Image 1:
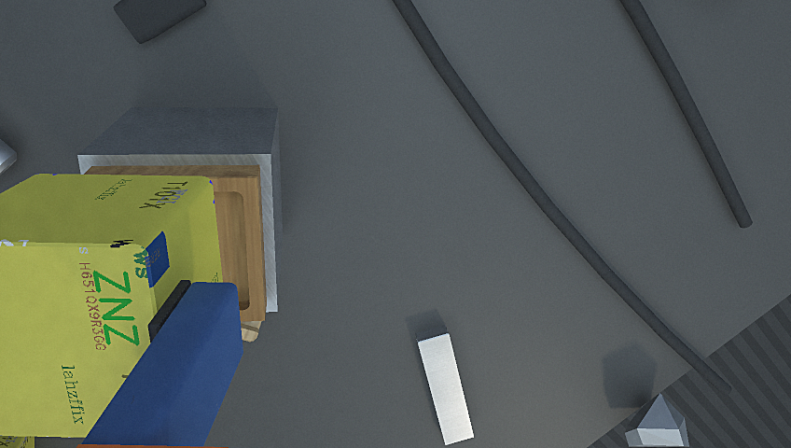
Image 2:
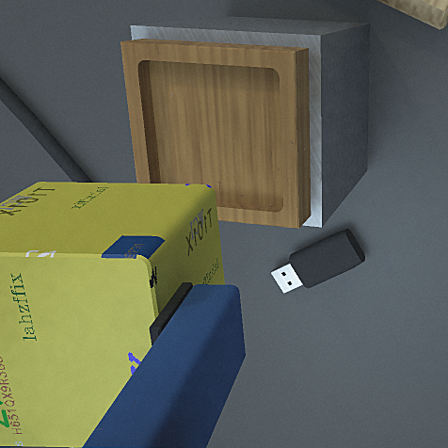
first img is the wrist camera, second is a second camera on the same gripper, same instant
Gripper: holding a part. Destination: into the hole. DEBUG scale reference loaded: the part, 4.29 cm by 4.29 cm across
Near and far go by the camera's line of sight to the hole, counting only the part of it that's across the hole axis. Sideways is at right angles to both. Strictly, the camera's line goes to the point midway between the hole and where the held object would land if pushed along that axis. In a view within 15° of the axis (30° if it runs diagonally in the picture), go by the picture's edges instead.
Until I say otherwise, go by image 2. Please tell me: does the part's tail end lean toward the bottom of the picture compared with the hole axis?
Yes
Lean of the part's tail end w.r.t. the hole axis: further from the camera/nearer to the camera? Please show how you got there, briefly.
If it were straight, the part would be seen about 40° from end-on
It's seen about 34° from end-on
Its tail end leans 40 - 34 = 6° nearer to the camera, so its leading end points further from the camera
=> Nearer
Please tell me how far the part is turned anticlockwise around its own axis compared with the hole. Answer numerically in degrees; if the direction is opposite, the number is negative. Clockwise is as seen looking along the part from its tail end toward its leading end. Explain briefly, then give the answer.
Across its leading end, its midline runs from (52, 263) to (221, 266)
Matched to the hole, that would run from (52, 261) to (221, 268)
So it's rolled about 1° anticlockwise
=> 1
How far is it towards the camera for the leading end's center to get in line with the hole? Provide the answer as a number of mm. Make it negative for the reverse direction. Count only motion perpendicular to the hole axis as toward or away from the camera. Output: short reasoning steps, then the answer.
Image 2: leading end at (137, 265), hole at (211, 138)
Image 1: leading end at (134, 257), hole at (178, 254)
Let g be the gap along the axis, d the offset away from image 2's camera, and s the offset downward in image 2
s ≈ 18.2 mm
In image 2 it looks 30.8 mm out along the axis: 0.49 g + 0.87 d - 0.08 s = 30.8
In image 1 it looks 4.1 mm out along the axis: 0.47 g - 0.75 d - 0.47 s = 4.1
Solving: g = 45.3 mm, d = 11.5 mm
=> 11.5
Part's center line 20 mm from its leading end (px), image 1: (97, 295)
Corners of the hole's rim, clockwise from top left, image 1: (98, 193), (242, 191), (250, 309), (117, 315)
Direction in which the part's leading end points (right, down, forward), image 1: [0.02, -0.37, 0.93]
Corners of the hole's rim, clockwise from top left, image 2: (136, 59), (279, 68), (283, 213), (152, 200)
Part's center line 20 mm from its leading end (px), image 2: (99, 305)
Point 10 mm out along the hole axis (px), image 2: (196, 145)
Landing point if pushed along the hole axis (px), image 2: (217, 205)
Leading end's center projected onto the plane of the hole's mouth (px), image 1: (170, 193)
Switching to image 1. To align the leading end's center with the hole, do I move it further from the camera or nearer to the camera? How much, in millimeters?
19.0 mm further
